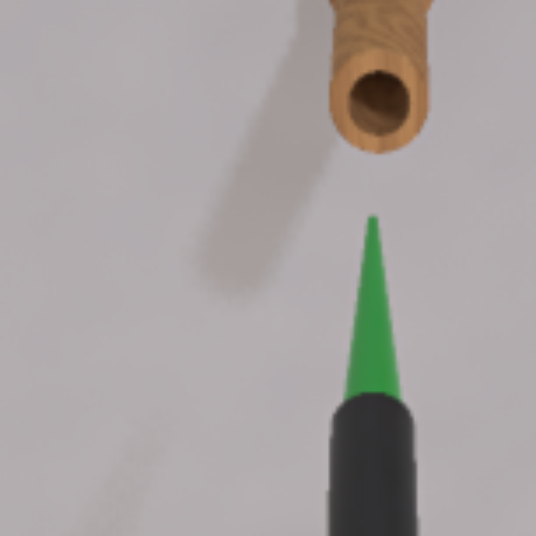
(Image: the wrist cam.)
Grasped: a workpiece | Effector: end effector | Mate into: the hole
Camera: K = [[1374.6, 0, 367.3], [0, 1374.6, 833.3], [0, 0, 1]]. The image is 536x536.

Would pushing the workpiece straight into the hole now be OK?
Yes. It's lined up and straight, so slide it straight in.
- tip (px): (372, 220)
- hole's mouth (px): (379, 104)
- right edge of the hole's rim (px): (410, 104)
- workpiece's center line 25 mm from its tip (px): (372, 324)
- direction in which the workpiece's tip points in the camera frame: [0.00, -0.78, 0.62]
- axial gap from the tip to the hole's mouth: 32.6 mm
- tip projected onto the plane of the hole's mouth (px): (374, 108)
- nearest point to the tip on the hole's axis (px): (377, 215)
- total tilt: 1 degree
